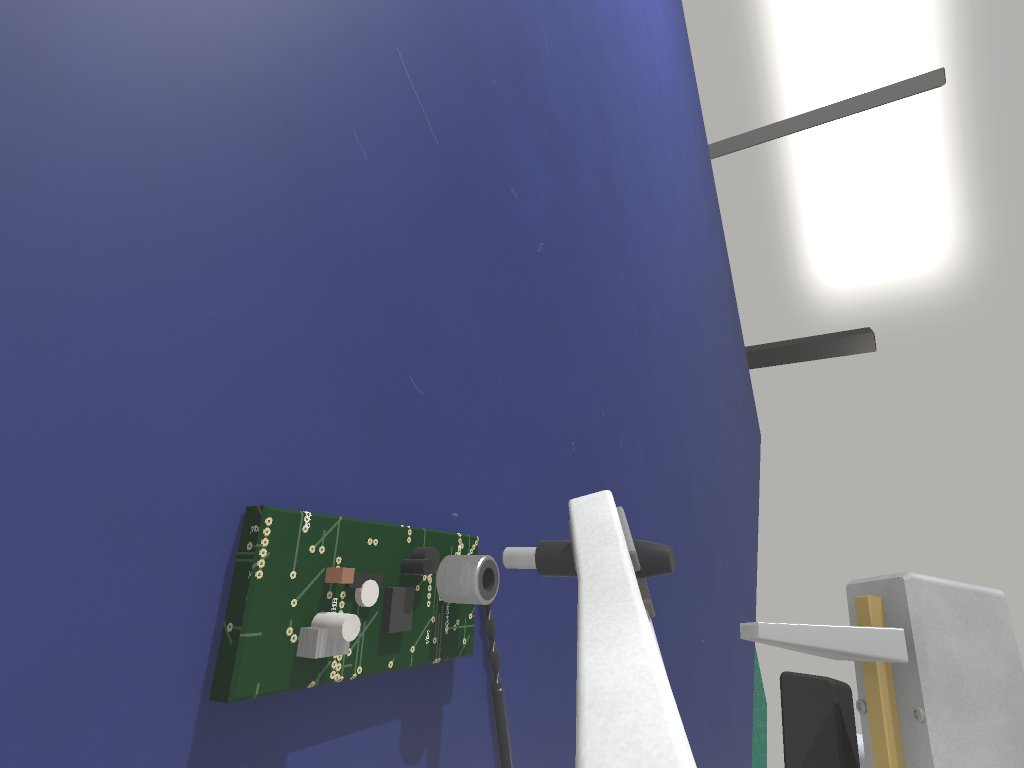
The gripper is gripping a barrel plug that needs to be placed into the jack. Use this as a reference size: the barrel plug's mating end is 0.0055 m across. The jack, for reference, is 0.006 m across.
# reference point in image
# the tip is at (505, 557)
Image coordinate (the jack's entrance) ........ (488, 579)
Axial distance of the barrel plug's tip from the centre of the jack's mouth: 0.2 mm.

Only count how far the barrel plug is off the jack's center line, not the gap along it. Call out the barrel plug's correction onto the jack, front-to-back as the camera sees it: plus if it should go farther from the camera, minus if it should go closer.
-7.9 mm

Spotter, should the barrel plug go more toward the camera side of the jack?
Yes

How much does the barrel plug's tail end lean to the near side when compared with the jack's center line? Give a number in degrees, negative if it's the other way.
-1
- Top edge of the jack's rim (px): (488, 567)
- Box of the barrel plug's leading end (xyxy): [501, 550, 508, 565]
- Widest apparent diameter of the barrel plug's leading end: 15 px
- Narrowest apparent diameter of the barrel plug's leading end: 7 px
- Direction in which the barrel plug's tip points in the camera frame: [-0.89, 0.14, 0.44]
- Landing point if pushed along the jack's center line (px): (504, 557)
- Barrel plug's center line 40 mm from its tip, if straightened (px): (652, 559)
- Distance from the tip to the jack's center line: 9.7 mm
